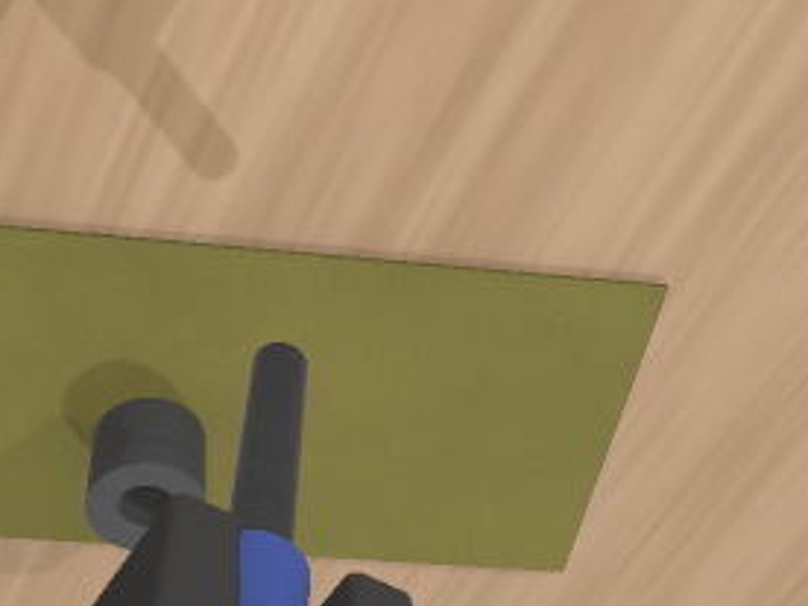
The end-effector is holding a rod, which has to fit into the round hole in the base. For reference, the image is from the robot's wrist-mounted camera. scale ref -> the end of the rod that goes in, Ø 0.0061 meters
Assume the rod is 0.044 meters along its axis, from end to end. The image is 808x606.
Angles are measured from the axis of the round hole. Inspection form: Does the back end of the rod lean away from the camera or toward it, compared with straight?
The back end leans 4° toward the camera.

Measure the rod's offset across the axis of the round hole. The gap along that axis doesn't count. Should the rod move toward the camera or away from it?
away

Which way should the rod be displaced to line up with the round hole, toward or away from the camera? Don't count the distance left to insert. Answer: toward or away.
away

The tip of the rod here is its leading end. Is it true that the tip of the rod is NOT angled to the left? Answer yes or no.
yes

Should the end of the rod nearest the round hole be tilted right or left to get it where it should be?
left
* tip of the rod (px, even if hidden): (280, 361)
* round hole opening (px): (146, 508)
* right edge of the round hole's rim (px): (174, 507)
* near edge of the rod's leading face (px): (281, 344)
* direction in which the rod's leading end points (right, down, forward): [0.11, -0.36, 0.93]
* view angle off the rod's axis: 36°
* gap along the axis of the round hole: 7.8 mm
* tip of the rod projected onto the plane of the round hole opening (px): (275, 316)
